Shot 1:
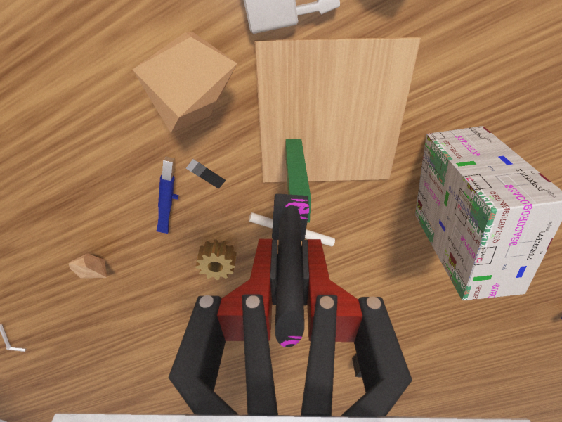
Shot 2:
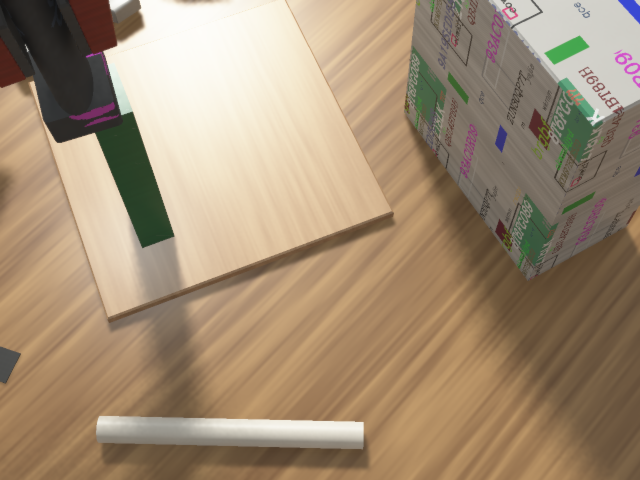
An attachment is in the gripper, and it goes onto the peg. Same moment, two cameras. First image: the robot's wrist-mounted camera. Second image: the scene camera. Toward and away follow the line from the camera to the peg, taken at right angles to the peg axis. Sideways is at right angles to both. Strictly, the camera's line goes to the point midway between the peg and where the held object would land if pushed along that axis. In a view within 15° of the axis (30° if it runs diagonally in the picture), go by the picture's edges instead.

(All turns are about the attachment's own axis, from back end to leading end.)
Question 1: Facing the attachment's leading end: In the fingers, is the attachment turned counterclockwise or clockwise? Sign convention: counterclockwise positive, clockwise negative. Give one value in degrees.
4.6

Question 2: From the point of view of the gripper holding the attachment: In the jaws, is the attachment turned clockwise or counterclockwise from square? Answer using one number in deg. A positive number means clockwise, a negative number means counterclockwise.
4.6

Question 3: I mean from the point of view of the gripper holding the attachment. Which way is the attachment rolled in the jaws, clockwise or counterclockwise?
clockwise
